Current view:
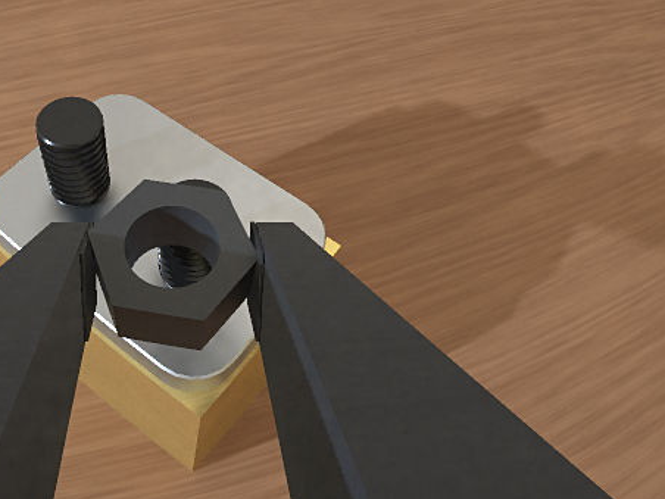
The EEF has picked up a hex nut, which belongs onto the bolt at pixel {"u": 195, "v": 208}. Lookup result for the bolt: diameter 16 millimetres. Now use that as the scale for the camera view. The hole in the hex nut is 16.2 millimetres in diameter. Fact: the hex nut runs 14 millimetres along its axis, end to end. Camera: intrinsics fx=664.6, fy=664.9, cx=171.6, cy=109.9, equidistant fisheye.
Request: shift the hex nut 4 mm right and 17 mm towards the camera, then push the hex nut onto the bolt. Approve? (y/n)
No. That move goes the wrong way. Move the hex nut 4 mm right and 17 mm away from the camera. Then slide it straight on.

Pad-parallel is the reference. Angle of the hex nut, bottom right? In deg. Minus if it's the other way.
0.0
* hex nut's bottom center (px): (172, 282)
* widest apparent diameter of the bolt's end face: 72 px
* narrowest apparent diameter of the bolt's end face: 59 px
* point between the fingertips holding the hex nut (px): (172, 263)
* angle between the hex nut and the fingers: 52.6 degrees
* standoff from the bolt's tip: 1 mm
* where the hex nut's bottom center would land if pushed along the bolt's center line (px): (172, 285)
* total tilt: 0.0 degrees
